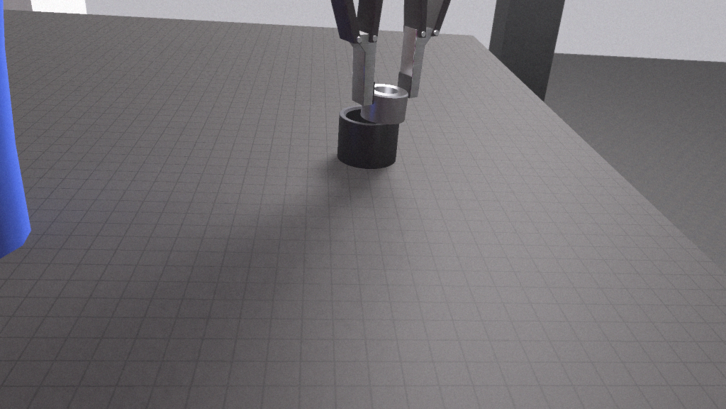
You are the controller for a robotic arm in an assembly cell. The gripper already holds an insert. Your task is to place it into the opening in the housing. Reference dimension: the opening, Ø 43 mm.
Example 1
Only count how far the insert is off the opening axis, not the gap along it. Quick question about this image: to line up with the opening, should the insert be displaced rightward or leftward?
It should be displaced leftward.
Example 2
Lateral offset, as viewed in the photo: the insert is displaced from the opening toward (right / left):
Right
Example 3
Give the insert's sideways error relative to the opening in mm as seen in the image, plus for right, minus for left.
+12 mm
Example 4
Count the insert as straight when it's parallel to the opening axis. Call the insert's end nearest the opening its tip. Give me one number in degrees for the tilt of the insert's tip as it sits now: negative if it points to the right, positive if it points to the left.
+3°
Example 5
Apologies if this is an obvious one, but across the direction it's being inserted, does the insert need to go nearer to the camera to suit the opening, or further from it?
further
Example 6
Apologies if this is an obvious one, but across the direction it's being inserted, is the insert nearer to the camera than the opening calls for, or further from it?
nearer
